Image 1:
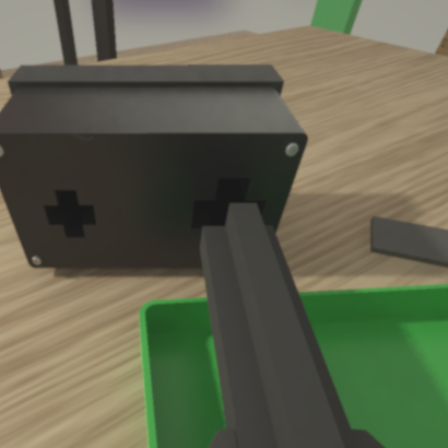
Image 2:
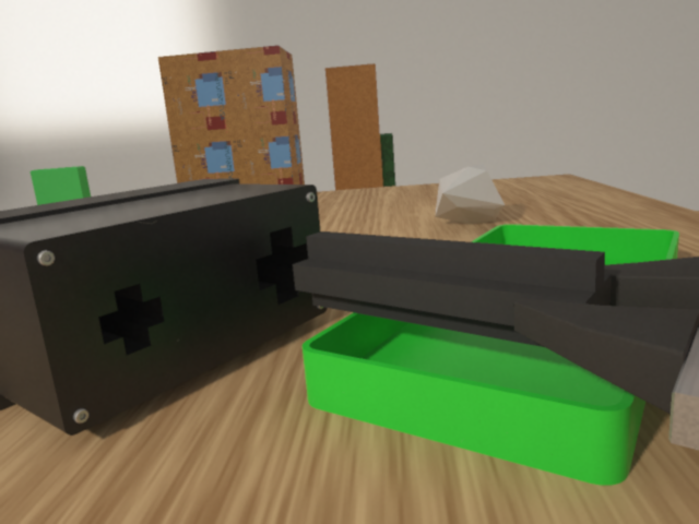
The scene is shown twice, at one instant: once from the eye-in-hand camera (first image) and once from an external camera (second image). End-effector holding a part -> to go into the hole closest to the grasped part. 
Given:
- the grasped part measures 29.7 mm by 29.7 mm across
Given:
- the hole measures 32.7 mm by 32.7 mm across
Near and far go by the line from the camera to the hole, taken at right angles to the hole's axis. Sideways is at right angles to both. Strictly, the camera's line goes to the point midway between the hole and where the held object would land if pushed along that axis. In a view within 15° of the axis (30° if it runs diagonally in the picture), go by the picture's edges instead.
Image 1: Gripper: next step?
It's lined up and straight, so slide it straight in.
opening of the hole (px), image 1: (227, 215)
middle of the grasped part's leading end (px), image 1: (235, 237)
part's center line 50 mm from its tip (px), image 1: (257, 321)
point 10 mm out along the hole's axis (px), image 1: (230, 227)
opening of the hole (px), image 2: (284, 265)
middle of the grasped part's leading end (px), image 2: (318, 268)
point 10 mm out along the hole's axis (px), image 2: (301, 267)
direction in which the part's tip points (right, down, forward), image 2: [-0.79, -0.09, 0.60]
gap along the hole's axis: 18.8 mm
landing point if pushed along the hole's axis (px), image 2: (285, 263)
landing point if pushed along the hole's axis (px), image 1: (229, 213)
